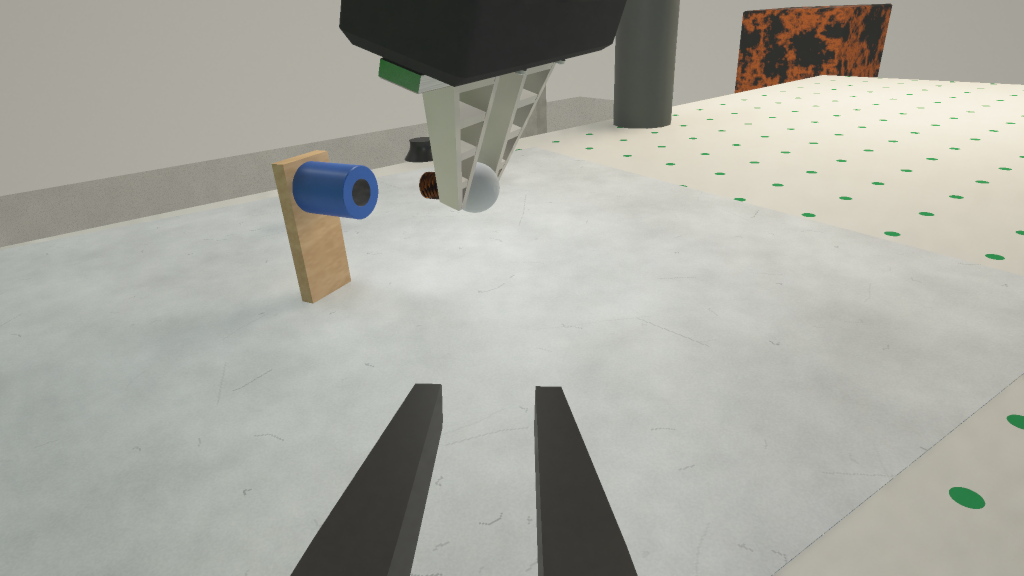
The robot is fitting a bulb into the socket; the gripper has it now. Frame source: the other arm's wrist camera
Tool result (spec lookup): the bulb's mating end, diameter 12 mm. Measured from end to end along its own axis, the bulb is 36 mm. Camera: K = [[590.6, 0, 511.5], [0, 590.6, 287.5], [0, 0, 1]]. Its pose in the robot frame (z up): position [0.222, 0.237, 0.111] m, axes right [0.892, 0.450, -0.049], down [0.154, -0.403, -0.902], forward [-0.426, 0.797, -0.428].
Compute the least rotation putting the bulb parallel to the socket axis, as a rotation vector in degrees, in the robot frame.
[0, 3, 4]

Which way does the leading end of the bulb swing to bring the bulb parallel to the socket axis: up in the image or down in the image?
Up

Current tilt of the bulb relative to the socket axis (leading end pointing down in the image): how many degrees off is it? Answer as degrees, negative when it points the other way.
1.9

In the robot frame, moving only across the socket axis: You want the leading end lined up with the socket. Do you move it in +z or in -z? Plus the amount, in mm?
4.2 mm -z

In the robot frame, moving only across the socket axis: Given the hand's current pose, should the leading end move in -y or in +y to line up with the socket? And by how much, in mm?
6.9 mm -y

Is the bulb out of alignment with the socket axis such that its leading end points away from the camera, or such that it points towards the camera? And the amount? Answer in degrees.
4.5° away

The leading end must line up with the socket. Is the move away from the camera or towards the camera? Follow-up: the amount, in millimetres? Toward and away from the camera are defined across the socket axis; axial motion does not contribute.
5.1 mm towards

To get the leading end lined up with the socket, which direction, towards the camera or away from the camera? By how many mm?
5.1 mm towards

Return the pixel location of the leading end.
(427, 185)

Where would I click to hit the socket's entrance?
(361, 192)

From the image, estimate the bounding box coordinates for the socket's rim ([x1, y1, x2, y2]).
[352, 178, 370, 206]

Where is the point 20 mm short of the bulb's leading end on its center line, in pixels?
(464, 187)

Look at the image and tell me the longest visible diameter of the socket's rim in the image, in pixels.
28

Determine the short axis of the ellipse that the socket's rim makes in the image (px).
18

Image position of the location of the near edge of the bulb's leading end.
(418, 184)

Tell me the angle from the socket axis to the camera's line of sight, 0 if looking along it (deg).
49.5

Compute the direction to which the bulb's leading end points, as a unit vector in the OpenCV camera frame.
[-0.86, -0.13, 0.50]

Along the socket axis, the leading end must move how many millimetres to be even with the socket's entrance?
31.8 mm

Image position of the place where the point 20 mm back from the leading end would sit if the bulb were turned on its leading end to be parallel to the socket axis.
(466, 188)

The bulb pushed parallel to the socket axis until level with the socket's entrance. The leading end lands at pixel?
(369, 179)

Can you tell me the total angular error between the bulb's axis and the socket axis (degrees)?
4.9
